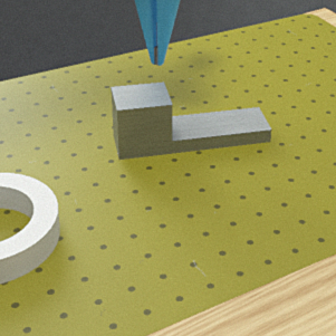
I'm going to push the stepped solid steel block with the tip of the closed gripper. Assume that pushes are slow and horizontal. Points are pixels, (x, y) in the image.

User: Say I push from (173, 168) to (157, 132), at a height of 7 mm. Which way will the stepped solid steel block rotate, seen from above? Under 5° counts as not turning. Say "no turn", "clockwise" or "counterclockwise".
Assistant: clockwise
